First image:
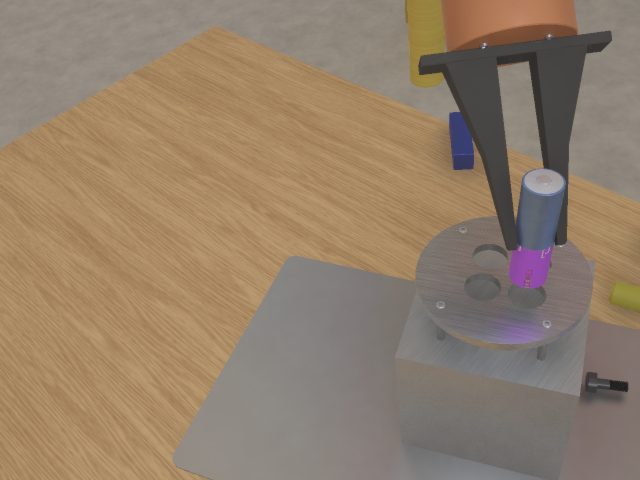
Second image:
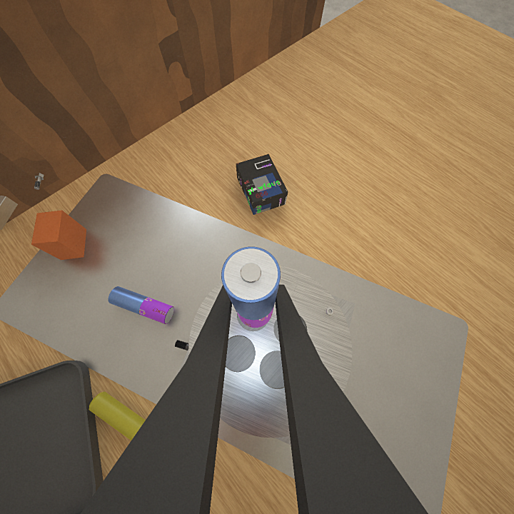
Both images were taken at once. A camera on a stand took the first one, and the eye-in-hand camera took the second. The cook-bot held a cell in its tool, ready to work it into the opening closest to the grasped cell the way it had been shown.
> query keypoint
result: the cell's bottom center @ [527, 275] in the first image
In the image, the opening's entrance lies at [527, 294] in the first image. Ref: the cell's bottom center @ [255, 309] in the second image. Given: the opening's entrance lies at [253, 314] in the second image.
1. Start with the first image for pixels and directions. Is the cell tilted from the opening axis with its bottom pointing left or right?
left
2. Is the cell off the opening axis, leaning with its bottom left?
yes
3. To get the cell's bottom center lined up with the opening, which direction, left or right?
right
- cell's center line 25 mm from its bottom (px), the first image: [532, 244]
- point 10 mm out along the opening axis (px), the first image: [528, 283]
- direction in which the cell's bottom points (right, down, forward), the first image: [0.10, 0.69, 0.71]
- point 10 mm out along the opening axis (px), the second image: [253, 311]
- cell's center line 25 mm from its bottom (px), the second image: [254, 300]
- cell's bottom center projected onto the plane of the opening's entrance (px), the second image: [255, 314]
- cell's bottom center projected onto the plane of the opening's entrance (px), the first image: [525, 294]
